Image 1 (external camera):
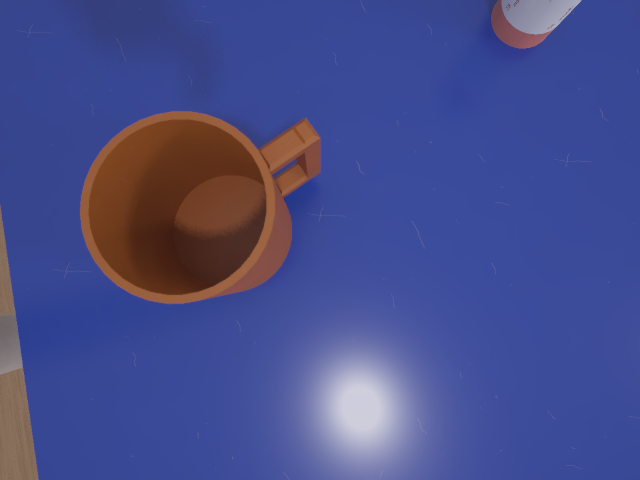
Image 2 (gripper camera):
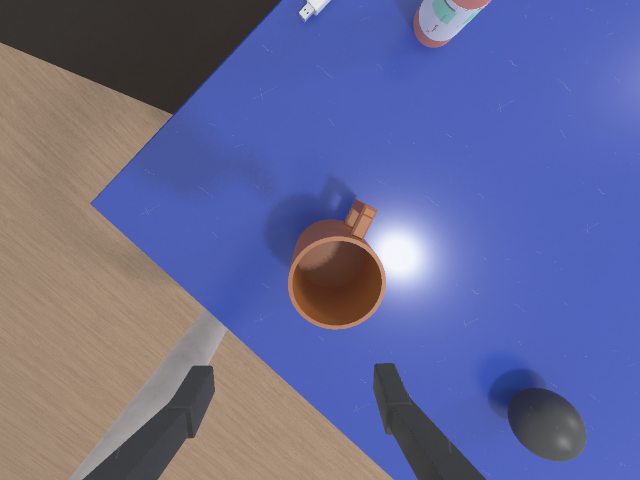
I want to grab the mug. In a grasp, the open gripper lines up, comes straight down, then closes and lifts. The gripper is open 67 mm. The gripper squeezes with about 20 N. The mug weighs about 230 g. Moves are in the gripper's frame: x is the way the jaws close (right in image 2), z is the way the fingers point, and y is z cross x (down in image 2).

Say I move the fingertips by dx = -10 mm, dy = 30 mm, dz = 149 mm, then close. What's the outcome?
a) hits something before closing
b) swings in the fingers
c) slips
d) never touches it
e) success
e
